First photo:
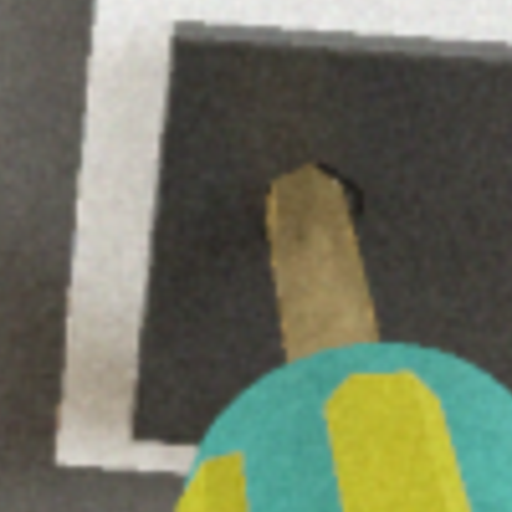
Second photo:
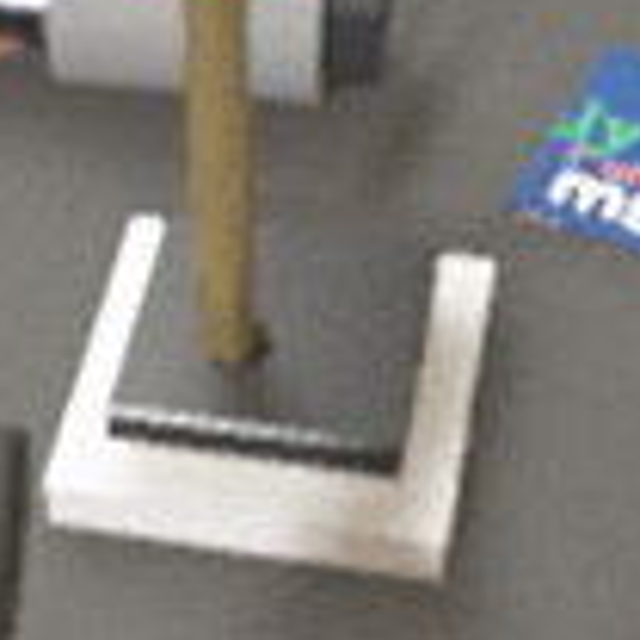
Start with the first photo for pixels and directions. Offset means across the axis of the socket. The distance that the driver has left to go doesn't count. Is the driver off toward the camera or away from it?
toward
